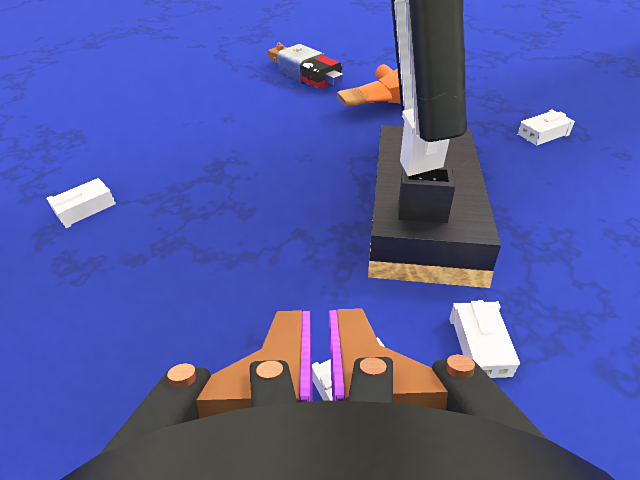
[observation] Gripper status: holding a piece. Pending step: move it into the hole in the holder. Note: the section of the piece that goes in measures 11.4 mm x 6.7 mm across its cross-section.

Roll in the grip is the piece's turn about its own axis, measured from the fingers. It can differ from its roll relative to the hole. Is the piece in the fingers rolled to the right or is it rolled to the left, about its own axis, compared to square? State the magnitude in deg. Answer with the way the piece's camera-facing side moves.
Right, 9.5°
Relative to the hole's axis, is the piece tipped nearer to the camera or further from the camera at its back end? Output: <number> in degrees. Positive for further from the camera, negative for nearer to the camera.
-18.0
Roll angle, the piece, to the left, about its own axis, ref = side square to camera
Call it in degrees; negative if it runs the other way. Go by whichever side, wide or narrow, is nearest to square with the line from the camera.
-29.7
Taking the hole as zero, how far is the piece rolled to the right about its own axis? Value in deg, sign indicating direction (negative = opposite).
+23.0
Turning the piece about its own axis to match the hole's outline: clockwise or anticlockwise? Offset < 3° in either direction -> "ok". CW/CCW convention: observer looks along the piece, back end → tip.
Clockwise
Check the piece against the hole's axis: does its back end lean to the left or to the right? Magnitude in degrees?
Right, 1.3°
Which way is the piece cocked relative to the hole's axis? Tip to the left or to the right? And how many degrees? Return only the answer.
Left, 1.3°
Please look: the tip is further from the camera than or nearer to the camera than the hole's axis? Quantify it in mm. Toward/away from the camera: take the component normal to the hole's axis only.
Further, 1.7 mm
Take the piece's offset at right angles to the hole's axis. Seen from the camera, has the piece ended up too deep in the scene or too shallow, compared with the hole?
Too deep
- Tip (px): [421, 164]
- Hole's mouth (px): [428, 174]
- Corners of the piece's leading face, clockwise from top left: [399, 161], [434, 152], [443, 167], [407, 177]
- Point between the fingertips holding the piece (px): [432, 126]
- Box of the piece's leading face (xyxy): [399, 152, 443, 177]
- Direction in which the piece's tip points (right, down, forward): [0.07, 0.54, 0.84]
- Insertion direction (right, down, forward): [0.02, 0.77, 0.63]
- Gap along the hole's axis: 2.2 mm
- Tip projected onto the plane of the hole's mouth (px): [420, 170]
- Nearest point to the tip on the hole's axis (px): [429, 168]
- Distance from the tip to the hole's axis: 3.1 mm
